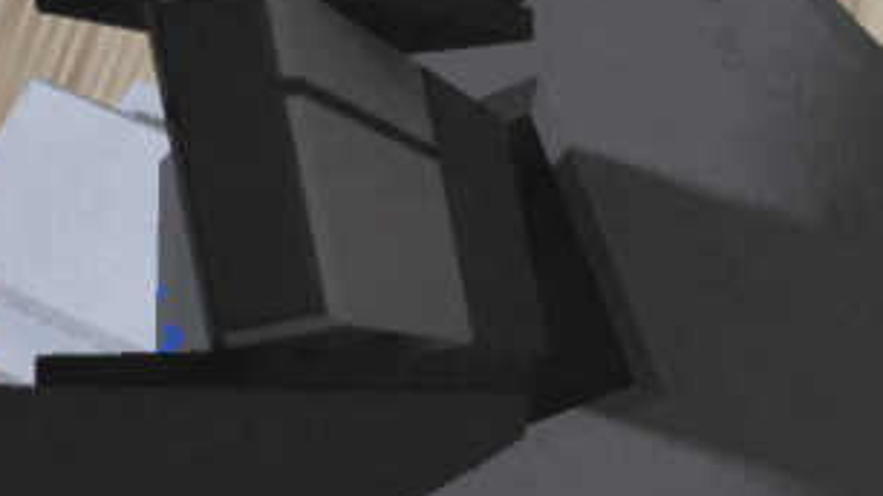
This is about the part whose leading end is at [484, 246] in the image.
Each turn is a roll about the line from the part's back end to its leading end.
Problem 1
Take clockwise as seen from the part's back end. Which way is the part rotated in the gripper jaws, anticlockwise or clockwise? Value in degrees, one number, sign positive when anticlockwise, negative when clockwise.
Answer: 11
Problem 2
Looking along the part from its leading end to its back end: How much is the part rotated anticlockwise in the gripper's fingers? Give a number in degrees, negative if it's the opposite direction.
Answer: -11
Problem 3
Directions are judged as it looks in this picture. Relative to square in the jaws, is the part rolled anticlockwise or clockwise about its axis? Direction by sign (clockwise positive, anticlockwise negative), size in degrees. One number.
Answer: -11
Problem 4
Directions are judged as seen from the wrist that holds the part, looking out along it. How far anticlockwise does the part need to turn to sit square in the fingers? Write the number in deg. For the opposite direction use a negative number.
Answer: -11
